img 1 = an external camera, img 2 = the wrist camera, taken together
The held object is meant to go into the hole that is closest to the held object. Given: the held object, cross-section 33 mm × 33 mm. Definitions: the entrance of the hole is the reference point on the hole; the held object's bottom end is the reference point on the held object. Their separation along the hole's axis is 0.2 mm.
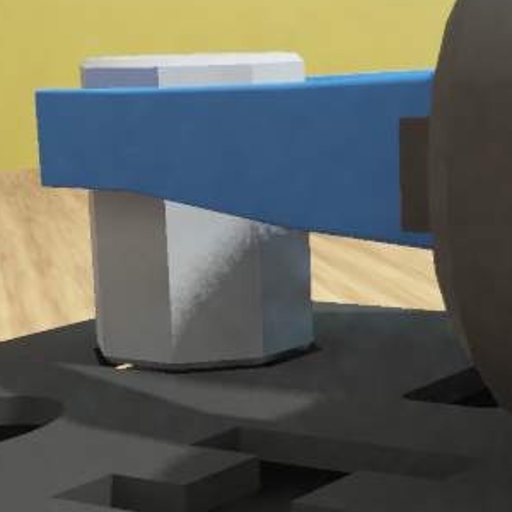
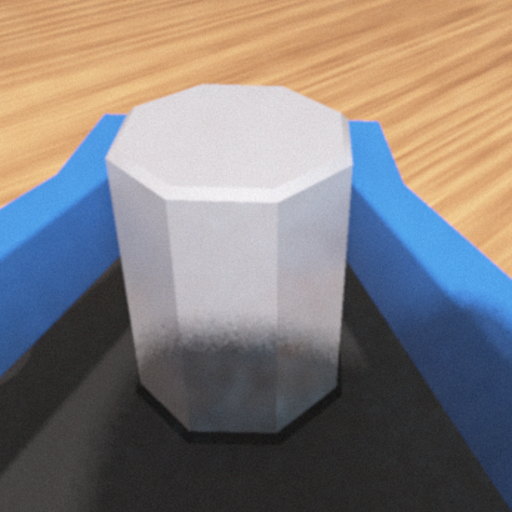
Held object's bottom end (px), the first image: (204, 348)
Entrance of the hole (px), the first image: (206, 349)
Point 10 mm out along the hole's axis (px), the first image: (203, 287)
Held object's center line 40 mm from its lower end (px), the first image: (191, 94)
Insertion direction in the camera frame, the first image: [0.03, 0.97, 0.24]
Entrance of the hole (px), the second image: (242, 361)
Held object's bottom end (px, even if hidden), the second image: (242, 359)
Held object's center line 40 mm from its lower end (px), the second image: (235, 165)
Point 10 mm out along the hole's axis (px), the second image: (241, 320)
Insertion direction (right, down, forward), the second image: [-0.03, 0.83, 0.56]
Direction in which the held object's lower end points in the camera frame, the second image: [-0.03, 0.83, 0.56]
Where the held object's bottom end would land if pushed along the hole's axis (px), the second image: (242, 360)
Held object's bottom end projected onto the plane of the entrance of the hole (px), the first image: (204, 349)
